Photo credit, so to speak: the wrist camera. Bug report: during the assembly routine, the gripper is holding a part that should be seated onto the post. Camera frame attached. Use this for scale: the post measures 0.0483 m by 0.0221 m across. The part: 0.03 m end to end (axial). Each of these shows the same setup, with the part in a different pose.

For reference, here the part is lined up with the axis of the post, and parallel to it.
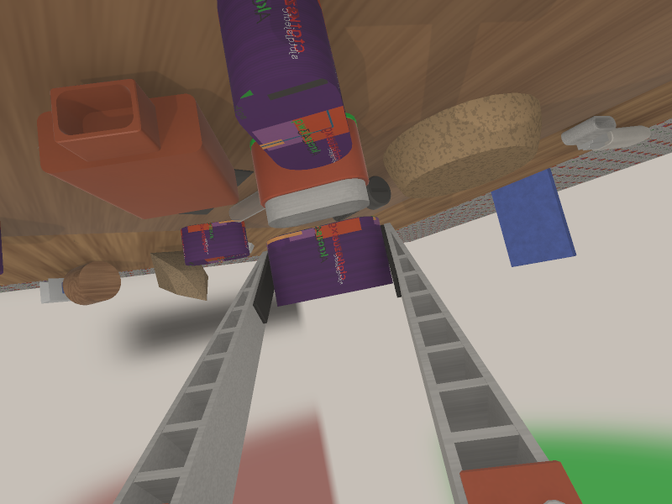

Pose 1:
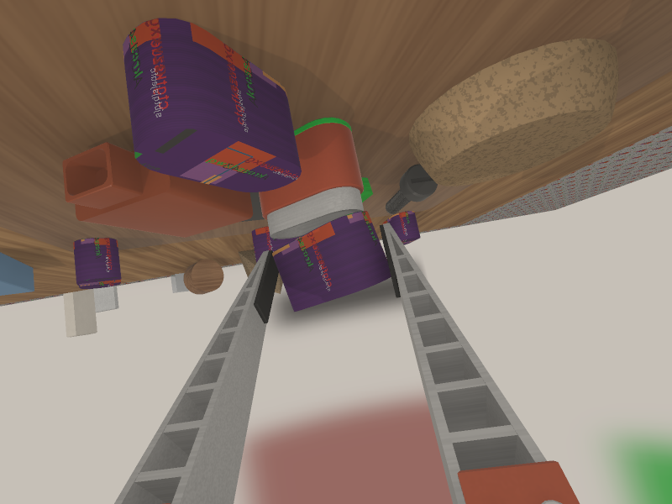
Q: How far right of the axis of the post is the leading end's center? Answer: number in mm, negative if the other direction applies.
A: 0.1
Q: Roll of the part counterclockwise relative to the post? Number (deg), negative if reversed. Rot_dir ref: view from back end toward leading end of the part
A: 8
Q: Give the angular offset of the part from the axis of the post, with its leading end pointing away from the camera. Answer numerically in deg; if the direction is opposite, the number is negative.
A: -4

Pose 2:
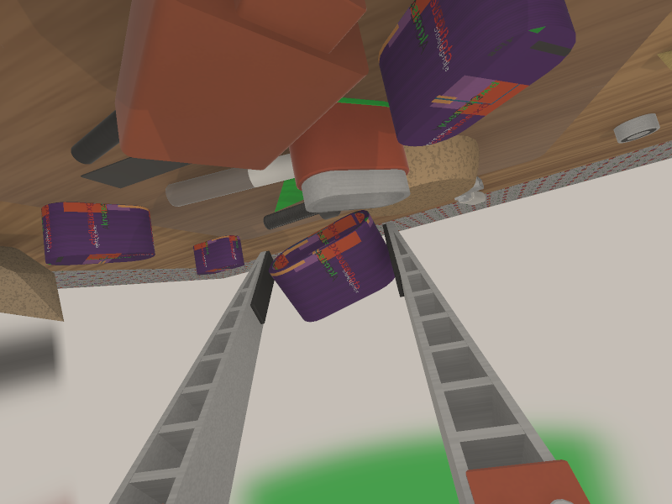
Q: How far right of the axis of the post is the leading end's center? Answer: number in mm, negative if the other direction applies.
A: -22.0
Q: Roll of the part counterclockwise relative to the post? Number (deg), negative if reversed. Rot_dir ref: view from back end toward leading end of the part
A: 34
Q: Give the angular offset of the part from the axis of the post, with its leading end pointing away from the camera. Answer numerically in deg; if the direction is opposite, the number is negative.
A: -29

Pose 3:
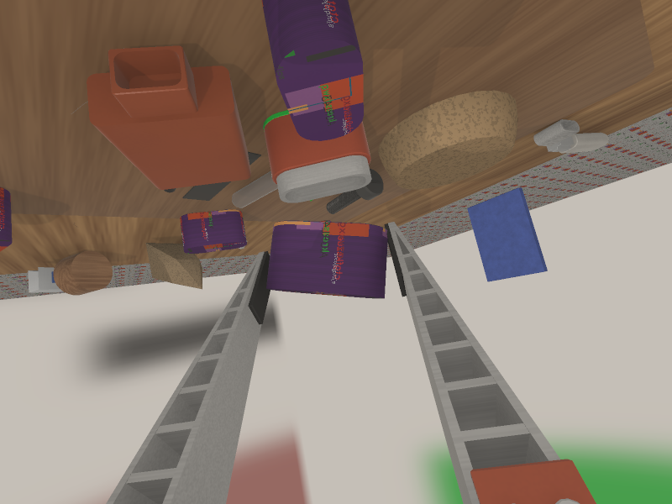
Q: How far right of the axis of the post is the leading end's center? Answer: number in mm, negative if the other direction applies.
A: -1.6
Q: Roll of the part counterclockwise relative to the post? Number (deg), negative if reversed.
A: 2
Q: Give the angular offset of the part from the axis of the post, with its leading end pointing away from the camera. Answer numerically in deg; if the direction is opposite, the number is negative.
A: 1

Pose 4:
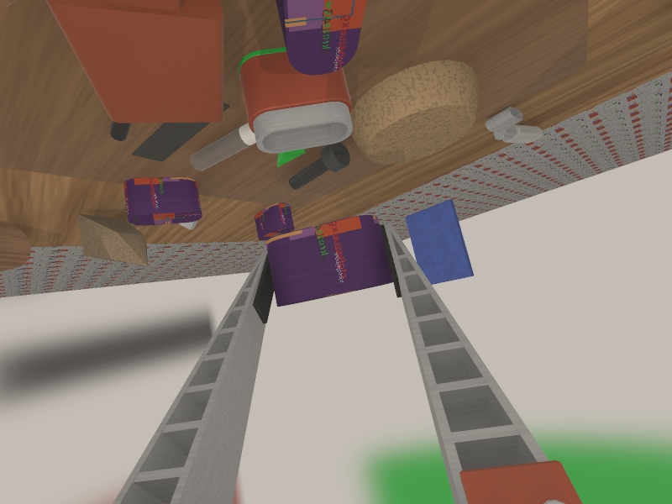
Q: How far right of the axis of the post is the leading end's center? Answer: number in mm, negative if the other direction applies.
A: -1.8
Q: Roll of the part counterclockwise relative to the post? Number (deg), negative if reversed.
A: 13
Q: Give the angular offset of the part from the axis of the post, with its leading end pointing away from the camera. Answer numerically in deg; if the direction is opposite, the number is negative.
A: 0

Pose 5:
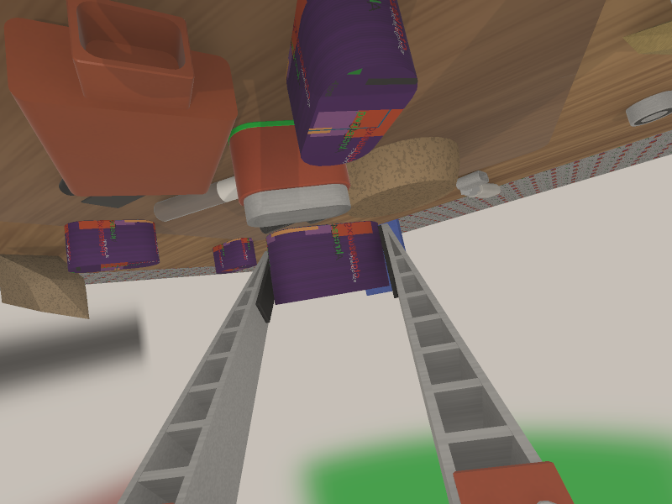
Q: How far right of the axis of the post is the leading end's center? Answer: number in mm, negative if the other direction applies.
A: 9.0
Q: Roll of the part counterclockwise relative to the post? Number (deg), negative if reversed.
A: -4
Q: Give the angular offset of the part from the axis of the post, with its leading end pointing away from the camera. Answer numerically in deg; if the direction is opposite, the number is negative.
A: 0
